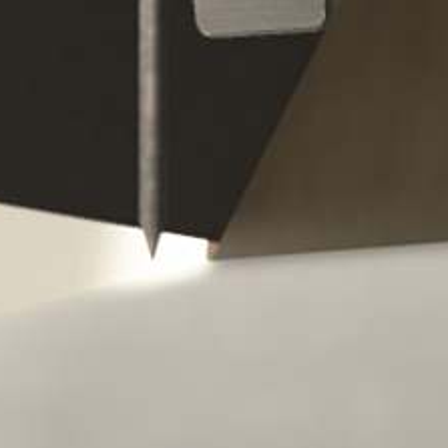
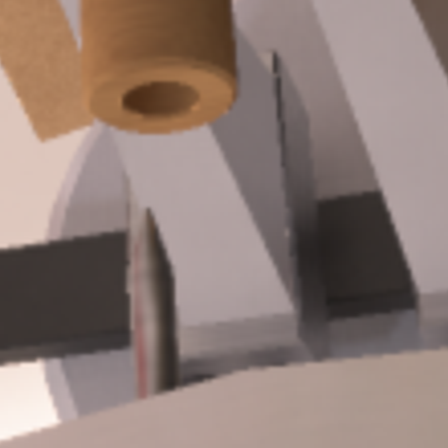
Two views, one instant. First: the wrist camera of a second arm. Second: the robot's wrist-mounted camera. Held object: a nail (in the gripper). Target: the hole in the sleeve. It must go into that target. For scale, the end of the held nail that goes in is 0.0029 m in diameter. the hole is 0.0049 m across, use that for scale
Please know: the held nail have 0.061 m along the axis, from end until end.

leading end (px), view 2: (147, 208)
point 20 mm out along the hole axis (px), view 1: (168, 142)
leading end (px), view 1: (152, 261)
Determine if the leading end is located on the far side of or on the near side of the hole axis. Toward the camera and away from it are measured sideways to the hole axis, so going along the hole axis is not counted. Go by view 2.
far side
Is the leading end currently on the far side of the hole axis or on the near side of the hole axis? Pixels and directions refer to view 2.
far side
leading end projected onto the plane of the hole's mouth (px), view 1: (152, 314)
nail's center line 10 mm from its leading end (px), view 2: (155, 355)
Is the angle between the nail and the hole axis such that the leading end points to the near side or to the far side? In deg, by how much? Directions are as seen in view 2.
3 deg to the near side
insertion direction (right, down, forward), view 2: [0.00, -0.90, 0.43]
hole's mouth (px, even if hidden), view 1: (167, 312)
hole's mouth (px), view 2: (160, 101)
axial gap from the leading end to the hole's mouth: 6 mm
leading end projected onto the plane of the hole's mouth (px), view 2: (142, 124)
